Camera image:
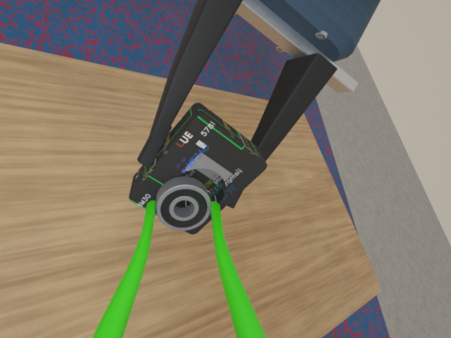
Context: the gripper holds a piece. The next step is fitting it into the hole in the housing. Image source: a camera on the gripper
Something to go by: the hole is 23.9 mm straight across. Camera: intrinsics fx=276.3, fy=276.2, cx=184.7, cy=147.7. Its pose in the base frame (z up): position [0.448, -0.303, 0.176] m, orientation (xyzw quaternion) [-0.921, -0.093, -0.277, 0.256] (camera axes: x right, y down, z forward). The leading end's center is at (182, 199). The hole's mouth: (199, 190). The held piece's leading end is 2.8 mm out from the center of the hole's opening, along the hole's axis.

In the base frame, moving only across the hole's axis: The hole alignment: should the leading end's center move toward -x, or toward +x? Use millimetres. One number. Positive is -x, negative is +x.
-5.2
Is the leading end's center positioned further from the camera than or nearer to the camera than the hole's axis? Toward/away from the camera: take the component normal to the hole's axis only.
Further
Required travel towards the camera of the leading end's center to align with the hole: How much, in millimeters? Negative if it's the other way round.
1.9
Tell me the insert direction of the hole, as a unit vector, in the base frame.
[0.23, 0.86, -0.45]
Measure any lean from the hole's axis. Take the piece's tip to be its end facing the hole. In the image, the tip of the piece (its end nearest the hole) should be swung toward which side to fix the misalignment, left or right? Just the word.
right
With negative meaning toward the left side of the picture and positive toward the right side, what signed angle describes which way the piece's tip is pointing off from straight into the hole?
-4°
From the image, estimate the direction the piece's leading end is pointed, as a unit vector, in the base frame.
[0.22, 0.81, -0.54]
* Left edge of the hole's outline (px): (173, 192)
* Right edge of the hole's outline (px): (225, 188)
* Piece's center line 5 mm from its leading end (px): (183, 206)
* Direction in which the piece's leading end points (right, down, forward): [-0.10, -0.40, 0.91]
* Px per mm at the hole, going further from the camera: 1.8
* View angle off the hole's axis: 38°
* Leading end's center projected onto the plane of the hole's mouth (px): (182, 195)
